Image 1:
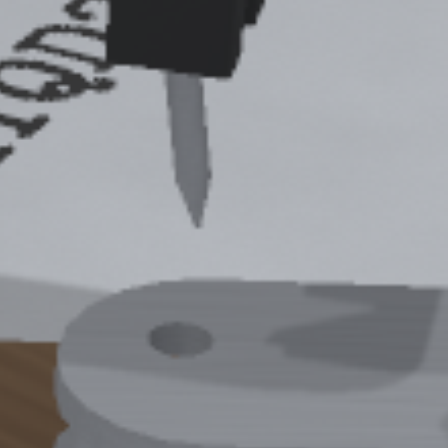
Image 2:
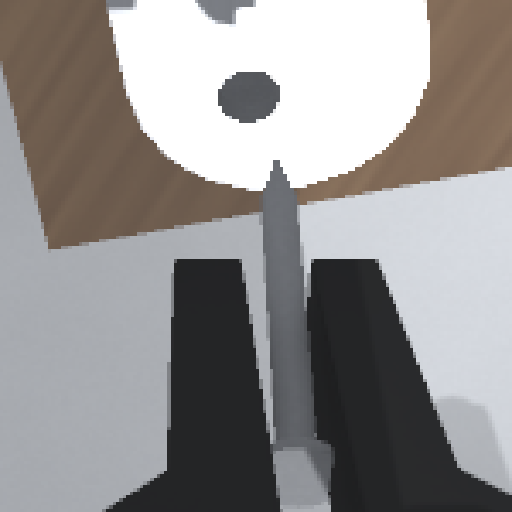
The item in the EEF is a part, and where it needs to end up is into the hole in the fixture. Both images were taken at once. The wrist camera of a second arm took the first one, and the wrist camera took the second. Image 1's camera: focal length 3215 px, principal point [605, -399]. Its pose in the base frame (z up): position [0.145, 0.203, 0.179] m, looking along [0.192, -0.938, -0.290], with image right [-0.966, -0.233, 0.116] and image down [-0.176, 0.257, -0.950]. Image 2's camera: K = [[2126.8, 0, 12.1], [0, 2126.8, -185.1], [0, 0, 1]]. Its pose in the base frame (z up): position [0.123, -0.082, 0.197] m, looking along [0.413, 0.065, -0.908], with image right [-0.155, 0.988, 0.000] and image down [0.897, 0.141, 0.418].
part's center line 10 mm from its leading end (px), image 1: [187, 122]
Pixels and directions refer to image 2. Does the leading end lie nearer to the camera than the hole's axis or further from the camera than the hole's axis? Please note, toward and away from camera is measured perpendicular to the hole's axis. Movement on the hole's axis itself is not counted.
nearer
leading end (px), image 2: [276, 161]
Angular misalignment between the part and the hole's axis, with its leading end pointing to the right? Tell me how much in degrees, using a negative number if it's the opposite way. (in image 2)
+5
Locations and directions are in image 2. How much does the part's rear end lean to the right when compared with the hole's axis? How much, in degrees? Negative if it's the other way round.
-5
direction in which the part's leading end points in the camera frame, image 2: [0.05, -0.58, 0.82]
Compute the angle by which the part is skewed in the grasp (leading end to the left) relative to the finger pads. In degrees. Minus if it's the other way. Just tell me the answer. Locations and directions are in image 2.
-3
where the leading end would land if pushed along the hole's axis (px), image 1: [187, 347]
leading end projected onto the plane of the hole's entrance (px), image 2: [261, 88]
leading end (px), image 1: [198, 227]
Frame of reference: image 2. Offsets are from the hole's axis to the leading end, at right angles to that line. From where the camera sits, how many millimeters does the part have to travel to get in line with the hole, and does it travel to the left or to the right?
1.3 mm, to the left
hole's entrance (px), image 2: [249, 96]
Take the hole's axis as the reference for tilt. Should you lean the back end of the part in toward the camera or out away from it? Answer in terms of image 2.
toward
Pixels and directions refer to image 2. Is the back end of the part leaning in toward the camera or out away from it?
away
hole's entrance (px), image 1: [180, 339]
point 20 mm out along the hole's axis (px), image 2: [273, 222]
